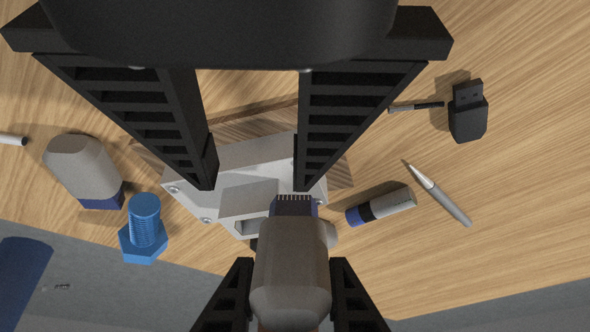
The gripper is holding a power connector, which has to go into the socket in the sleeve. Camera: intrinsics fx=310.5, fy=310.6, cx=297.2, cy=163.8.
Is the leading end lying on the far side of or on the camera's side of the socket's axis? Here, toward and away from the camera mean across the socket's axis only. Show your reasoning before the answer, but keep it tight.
Leading end at (293, 206), socket at (256, 225)
Gap along the axis ≈ 2.3 mm
Pushed straight in, it lands at (293, 202)
Its miss has a component of 24.9 px towards the camera
Scale that way ≈ 1.0 px/mm
Offset = 24.9 / 1.0 = 24.9 mm
Final answer: Camera's side
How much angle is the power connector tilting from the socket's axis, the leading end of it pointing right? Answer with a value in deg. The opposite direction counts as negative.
+2
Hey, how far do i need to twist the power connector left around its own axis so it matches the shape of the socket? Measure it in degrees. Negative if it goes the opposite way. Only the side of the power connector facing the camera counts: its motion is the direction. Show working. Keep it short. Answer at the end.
Across its leading end, its midline runs from (270, 206) to (317, 206)
Matched to the socket, that would run from (271, 211) to (316, 201)
So it's rolled about 17° right
Final answer: +17
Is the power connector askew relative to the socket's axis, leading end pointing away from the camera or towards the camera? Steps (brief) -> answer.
If it were straight, the power connector would be seen about 58° from end-on
It's seen about 42° from end-on
Its rear end leans 58 - 42 = 16° towards the camera, so its leading end points away from the camera
Final answer: Away
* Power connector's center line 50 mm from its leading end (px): (290, 306)
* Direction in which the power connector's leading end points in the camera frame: [0.01, -0.56, 0.83]
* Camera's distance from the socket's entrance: 17.1 cm
